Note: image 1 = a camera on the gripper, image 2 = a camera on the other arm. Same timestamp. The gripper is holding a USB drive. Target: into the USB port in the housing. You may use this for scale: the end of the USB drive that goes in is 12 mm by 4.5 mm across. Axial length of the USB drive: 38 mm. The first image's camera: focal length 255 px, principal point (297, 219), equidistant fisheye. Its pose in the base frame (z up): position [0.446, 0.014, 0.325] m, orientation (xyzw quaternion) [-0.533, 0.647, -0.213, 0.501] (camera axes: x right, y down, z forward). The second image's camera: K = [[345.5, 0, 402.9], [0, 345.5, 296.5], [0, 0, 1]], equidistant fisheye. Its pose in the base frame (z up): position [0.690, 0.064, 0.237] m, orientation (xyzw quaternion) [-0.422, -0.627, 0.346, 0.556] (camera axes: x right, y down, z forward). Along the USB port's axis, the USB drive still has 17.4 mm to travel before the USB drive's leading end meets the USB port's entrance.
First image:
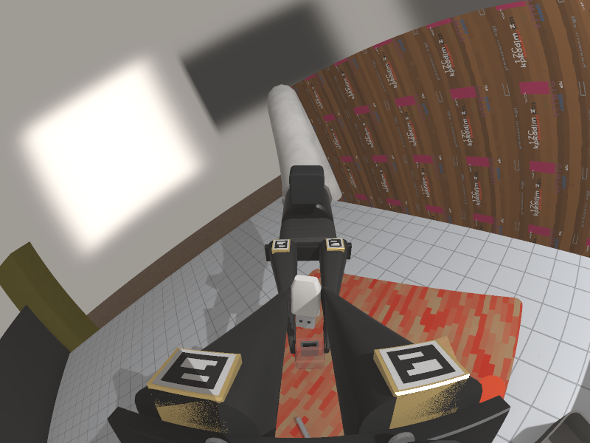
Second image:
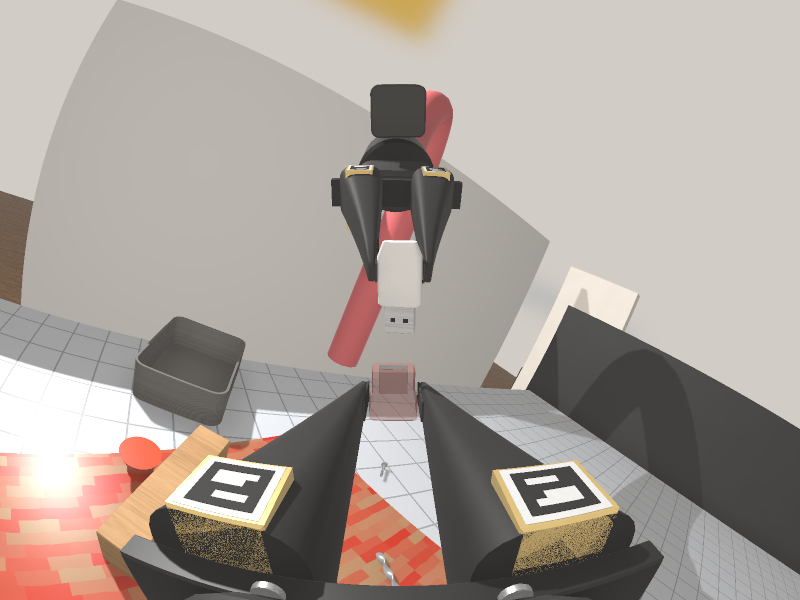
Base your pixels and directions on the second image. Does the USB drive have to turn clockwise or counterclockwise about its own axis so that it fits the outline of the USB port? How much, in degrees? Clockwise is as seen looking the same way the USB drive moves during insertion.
13 deg counterclockwise

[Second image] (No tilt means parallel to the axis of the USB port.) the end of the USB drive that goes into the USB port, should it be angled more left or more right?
left

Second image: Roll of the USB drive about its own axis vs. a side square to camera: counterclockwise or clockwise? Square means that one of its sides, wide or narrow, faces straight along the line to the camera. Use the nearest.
Clockwise

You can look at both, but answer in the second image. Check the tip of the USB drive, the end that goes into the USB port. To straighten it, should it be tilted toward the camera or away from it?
Toward the camera
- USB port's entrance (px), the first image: (309, 343)
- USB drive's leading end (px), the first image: (305, 325)
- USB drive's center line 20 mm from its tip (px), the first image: (305, 302)
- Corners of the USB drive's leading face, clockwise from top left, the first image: (297, 322), (315, 324), (313, 329), (295, 326)
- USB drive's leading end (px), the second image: (400, 331)
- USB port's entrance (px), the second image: (393, 367)
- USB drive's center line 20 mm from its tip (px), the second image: (399, 285)
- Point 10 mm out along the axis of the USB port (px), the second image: (394, 346)
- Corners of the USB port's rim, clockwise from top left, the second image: (379, 364), (407, 365), (408, 369), (379, 369)
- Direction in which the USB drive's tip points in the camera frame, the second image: [0.00, 0.96, 0.29]
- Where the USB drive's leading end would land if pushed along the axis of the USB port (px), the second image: (399, 369)
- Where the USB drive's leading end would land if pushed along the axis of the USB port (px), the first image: (306, 341)

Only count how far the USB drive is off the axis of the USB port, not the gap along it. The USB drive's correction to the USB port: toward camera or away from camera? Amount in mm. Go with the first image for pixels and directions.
Toward camera, 2.4 mm.

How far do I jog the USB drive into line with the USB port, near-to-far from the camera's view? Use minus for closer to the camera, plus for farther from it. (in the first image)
-2.4 mm

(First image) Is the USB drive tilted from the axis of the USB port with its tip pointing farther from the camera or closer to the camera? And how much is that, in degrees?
6 deg closer

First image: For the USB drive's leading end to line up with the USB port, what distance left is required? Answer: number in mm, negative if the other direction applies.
-2.5
